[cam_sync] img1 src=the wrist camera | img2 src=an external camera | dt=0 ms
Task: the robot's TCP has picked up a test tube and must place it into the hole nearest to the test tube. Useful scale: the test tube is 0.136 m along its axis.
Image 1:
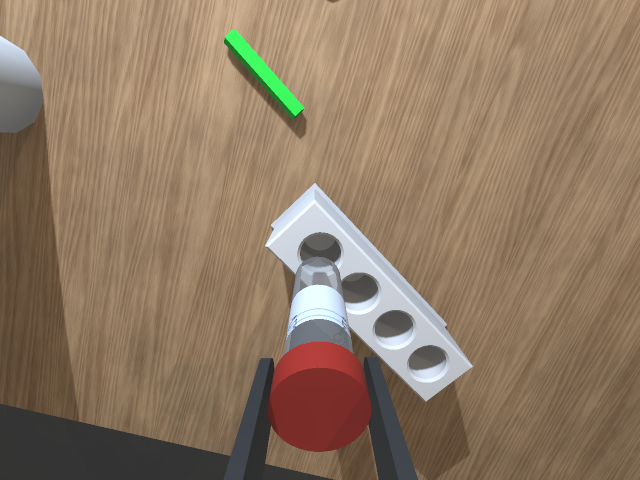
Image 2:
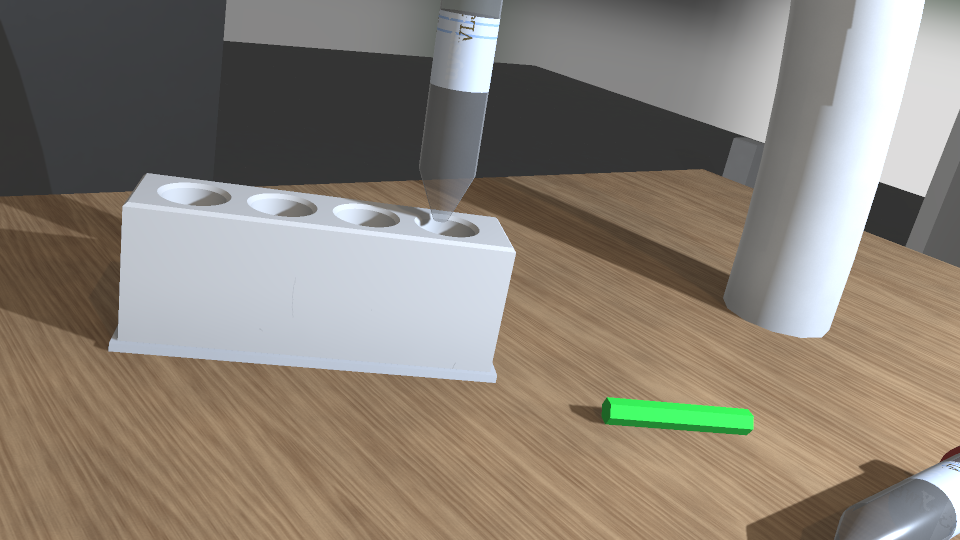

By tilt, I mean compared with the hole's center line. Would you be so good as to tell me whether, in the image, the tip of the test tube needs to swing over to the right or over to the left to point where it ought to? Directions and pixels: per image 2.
It needs to swing 2° over to the left.

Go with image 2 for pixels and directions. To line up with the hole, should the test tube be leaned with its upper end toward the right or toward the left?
Its upper end should be leaned toward the right.

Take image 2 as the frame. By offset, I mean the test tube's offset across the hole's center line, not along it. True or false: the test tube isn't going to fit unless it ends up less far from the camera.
True

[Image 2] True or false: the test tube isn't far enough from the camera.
False

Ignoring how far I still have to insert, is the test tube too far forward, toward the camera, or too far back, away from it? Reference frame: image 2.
It's too far back.

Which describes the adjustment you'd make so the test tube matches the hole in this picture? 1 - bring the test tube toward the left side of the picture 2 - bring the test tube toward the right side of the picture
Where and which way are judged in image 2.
2

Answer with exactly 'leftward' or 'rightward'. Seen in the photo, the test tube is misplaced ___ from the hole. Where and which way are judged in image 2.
leftward
